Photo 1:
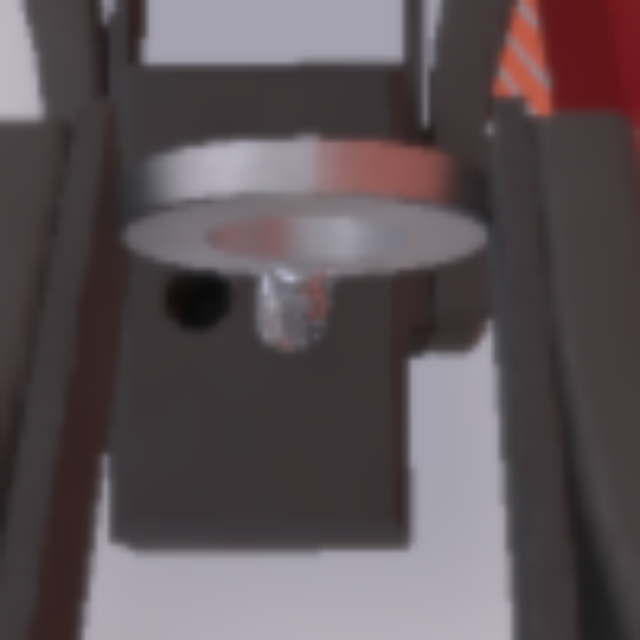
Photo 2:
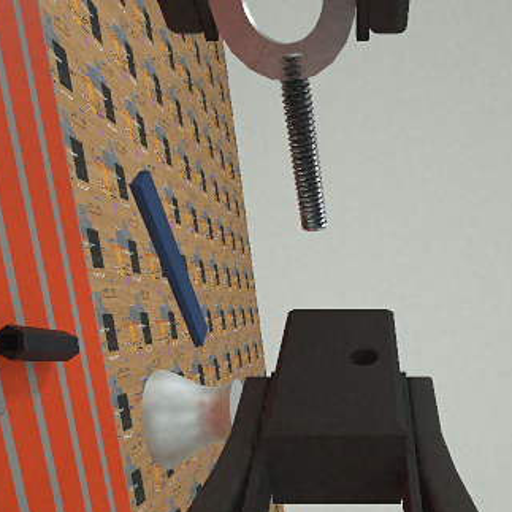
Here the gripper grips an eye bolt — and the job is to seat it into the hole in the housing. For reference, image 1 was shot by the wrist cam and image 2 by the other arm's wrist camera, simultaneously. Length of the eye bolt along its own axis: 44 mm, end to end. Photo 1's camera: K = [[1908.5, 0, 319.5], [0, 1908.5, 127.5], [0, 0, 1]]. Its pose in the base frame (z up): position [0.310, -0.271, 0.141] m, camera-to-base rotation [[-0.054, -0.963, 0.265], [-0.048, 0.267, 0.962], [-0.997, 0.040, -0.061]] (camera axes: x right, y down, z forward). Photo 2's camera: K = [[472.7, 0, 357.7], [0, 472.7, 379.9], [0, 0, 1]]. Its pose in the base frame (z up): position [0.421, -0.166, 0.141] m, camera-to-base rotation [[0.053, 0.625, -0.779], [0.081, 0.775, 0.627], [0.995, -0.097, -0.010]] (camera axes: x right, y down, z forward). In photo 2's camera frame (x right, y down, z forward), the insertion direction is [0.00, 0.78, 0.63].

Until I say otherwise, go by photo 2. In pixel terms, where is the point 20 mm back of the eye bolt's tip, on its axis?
(298, 104)
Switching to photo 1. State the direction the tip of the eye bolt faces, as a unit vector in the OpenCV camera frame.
[-0.04, 0.27, 0.96]
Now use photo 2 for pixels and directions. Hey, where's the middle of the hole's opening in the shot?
(363, 355)
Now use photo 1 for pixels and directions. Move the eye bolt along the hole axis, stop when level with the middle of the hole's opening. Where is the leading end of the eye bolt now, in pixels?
(304, 367)
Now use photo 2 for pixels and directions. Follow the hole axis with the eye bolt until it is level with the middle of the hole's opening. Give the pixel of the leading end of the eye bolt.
(321, 339)
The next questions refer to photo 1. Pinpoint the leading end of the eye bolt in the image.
(290, 318)
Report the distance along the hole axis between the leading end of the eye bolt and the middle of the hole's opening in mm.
25.1 mm
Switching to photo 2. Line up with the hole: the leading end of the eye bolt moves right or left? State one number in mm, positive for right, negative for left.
+8.9
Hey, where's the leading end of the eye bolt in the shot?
(314, 227)
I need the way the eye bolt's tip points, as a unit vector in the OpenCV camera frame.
[0.07, 0.77, 0.63]
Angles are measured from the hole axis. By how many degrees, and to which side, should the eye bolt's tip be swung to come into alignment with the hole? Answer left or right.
4 degrees, left
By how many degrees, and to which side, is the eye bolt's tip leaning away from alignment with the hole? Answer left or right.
4 degrees, right
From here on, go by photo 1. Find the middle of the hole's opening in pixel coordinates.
(198, 296)
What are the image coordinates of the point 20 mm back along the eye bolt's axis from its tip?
(298, 263)
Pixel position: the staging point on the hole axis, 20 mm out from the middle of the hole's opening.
(173, 250)
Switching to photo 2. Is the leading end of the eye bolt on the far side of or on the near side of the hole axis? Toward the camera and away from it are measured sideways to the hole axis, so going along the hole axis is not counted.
far side
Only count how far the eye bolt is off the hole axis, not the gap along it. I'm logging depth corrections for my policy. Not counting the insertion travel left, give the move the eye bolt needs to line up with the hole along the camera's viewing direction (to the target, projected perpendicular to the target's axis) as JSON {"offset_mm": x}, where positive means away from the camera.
{"offset_mm": -6.6}
